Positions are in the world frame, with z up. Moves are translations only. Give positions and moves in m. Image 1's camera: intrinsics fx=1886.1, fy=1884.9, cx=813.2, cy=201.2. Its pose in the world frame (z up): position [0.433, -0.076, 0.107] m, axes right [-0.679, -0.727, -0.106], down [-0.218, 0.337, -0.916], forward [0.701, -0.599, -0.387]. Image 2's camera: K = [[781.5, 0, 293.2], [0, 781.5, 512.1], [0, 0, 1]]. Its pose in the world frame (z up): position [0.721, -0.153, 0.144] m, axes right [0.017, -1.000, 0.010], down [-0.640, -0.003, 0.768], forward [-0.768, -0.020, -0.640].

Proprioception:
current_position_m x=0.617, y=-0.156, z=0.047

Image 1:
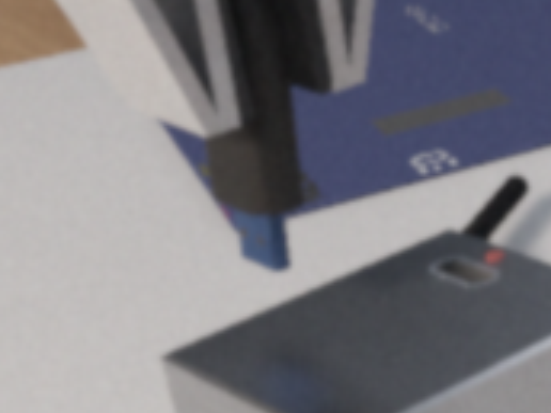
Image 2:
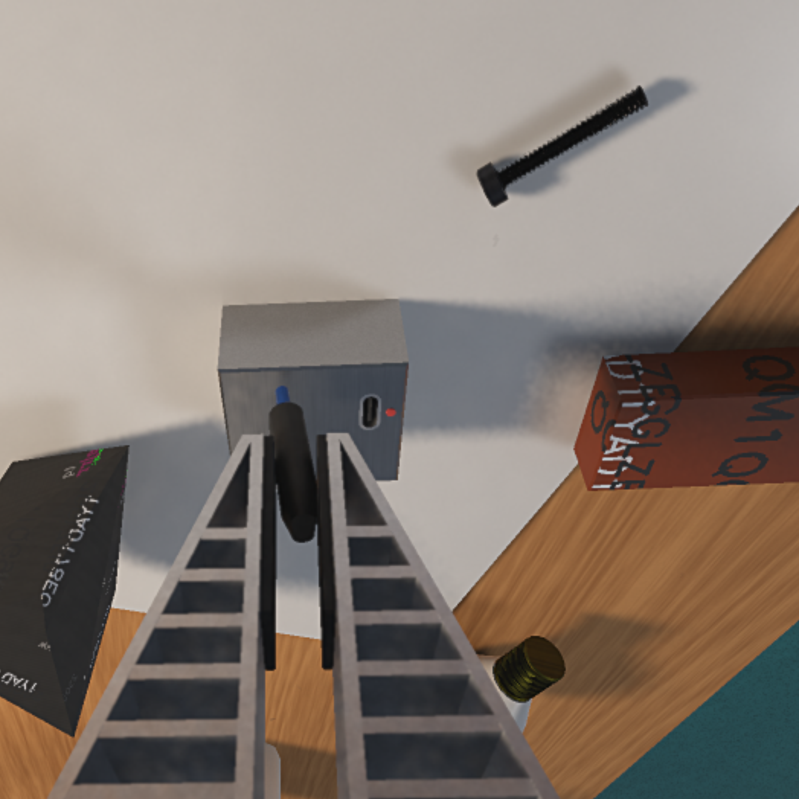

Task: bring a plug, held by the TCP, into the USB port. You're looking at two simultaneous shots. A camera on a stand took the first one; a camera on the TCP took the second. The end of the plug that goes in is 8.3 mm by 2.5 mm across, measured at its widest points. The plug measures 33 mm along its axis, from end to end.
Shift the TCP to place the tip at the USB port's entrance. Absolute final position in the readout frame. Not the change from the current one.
x=0.608, y=-0.175, z=0.041
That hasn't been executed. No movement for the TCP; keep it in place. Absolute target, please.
x=0.617, y=-0.156, z=0.047
